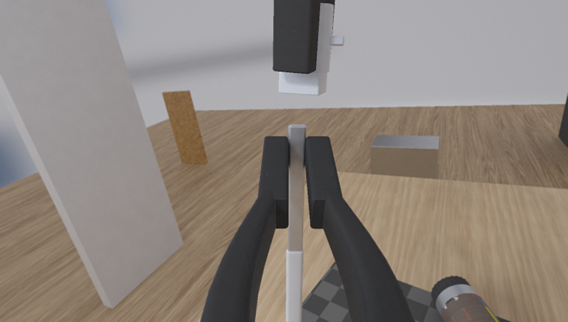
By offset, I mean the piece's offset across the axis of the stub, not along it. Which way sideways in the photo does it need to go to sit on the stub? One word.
left
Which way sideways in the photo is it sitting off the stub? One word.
right
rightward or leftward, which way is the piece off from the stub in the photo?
rightward
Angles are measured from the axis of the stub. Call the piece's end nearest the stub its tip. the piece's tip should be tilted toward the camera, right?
no
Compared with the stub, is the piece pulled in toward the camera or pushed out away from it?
Pushed out
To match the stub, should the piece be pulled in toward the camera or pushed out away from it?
Pulled in
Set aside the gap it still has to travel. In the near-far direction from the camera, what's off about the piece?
It's too far from the camera.
